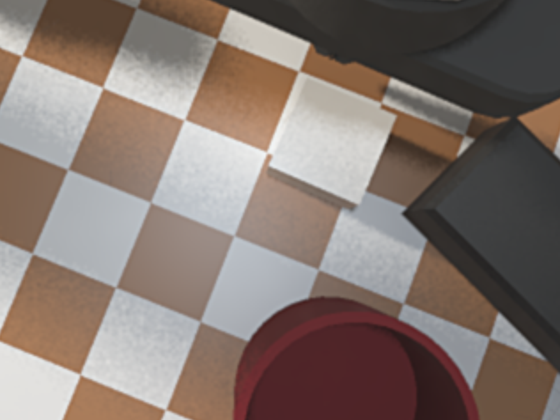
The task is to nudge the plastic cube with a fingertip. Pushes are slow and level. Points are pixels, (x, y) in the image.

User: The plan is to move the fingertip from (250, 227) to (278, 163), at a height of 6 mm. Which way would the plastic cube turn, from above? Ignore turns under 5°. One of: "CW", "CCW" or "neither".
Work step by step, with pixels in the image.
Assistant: In the image, it goes mostly up.
The center of mass is at (328, 145). Projected to the push's height, it's at (325, 149).
The push's line passes left of the center of mass.
Pushing up, left of the center of mass, turns it clockwise.
Answer: CW
